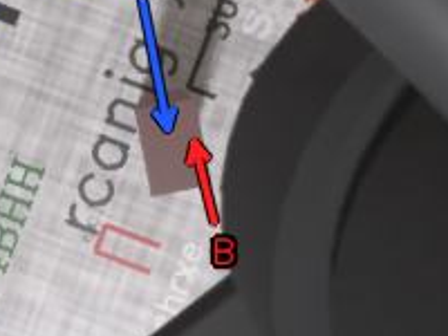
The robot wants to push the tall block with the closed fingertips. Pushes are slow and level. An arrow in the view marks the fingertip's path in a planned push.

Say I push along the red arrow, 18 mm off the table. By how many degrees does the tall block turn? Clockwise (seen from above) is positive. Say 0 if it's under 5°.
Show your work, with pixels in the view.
The push goes from [214, 222] to [194, 142].
In the view, it goes mostly up.
The center of mass is at [168, 132]. Projected to the push's height, it's at [166, 124].
The push's line passes right of the center of mass.
Pushing up, right of the center of mass, turns it counterclockwise.
Answer: -10
